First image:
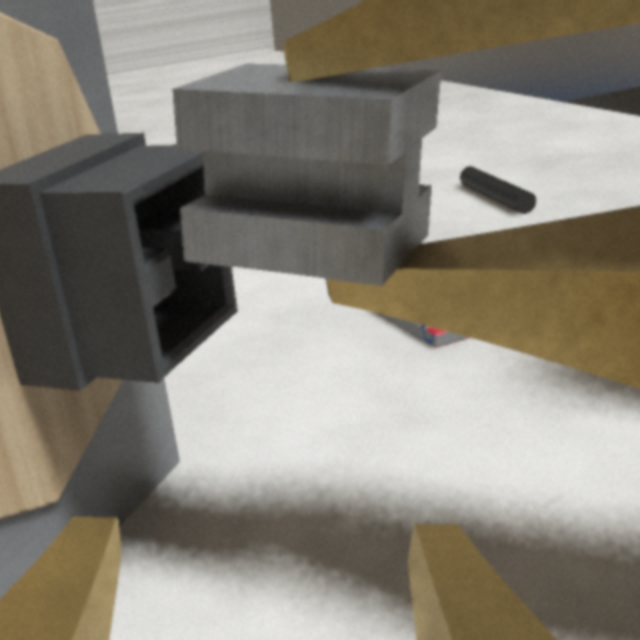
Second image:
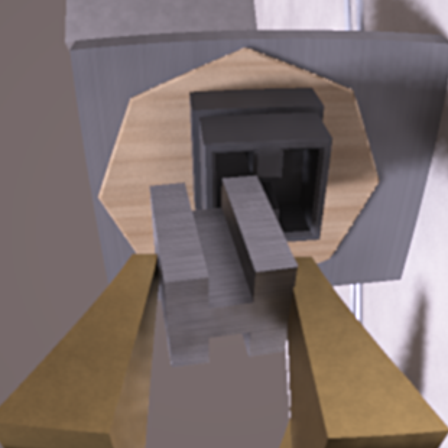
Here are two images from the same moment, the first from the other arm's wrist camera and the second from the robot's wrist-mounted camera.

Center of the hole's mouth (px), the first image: x=189, y=260
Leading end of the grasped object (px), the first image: x=216, y=160
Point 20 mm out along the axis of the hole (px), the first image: x=291, y=262
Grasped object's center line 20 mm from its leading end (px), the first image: x=330, y=169
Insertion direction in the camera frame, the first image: [-0.91, -0.12, 0.40]
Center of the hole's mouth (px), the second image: x=266, y=196
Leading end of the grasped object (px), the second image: x=203, y=223
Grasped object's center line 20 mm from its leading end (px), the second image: x=218, y=277
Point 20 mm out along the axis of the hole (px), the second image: x=281, y=243
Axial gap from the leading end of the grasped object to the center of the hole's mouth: 9 mm
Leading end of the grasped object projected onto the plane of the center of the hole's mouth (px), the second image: x=201, y=204
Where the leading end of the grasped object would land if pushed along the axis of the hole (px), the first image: x=169, y=161

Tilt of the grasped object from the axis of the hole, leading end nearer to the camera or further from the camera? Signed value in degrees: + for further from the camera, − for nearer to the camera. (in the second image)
-1

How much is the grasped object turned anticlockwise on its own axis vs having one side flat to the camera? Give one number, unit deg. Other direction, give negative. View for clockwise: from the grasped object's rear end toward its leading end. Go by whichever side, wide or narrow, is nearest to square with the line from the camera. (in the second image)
-12

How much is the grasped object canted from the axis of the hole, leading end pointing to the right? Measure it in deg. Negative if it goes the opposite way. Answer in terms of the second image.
-5

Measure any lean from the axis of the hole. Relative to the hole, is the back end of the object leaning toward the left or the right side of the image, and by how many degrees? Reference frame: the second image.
Toward the right side, 5 degrees

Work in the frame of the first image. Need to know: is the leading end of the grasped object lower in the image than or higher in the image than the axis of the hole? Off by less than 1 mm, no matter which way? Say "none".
Higher

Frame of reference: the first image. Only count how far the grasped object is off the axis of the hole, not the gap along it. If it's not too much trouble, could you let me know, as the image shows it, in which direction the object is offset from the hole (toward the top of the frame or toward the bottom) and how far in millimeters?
Toward the top of the frame, 17 mm

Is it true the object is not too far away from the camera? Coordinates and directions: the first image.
Yes
